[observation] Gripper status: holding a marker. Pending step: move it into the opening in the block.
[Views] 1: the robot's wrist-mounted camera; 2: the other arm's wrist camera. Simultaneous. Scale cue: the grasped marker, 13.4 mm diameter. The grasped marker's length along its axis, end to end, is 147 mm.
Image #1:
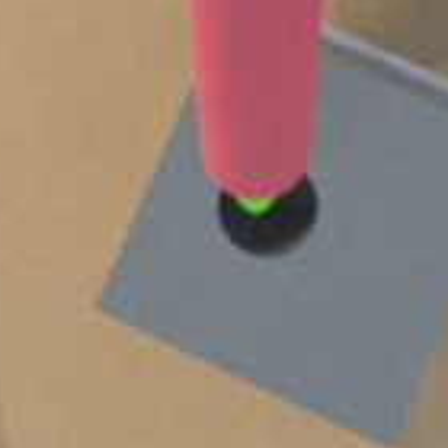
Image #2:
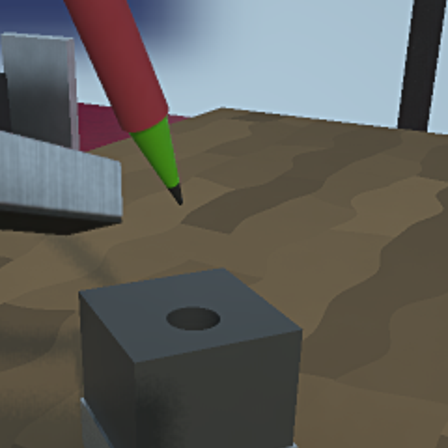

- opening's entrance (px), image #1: [267, 206]
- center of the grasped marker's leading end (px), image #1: [256, 212]
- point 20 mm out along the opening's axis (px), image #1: [259, 227]
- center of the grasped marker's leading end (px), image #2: [180, 203]
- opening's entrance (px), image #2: [193, 318]
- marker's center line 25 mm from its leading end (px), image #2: [148, 127]
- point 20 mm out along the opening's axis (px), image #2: [194, 257]
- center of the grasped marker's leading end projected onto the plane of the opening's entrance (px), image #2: [180, 323]
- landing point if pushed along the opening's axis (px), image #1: [272, 174]
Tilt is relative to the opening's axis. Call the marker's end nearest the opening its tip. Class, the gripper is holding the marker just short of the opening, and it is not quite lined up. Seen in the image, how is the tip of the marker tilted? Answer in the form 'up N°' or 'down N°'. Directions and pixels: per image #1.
down 26°
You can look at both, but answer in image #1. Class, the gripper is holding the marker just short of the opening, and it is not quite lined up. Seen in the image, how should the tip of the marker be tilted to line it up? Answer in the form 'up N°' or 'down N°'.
up 26°
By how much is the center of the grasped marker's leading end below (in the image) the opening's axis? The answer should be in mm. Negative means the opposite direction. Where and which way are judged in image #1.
-5
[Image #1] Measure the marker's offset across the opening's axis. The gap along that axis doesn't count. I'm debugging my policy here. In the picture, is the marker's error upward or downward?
Upward
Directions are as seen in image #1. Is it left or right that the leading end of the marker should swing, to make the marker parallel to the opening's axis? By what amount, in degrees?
4° right
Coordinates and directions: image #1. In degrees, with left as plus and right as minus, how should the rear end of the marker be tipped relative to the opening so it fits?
+4°
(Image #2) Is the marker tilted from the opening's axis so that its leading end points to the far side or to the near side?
far side
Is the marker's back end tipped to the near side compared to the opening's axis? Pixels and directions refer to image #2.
yes
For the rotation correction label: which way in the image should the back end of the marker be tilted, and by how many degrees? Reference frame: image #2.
Right, 20°
